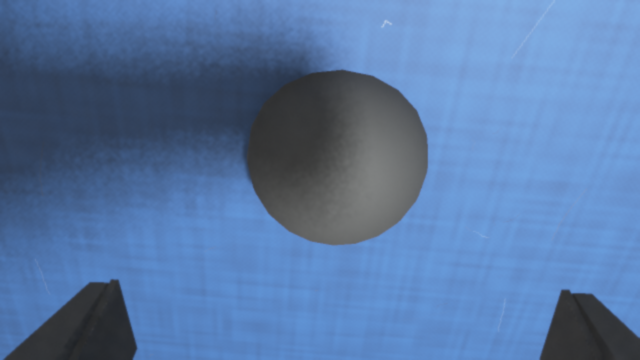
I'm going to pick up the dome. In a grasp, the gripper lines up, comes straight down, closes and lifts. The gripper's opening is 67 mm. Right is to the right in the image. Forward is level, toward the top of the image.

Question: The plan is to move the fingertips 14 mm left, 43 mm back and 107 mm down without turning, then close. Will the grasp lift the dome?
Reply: No

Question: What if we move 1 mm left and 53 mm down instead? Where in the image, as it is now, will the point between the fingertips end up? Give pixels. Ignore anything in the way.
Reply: [335, 156]

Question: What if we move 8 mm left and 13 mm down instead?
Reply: [290, 262]
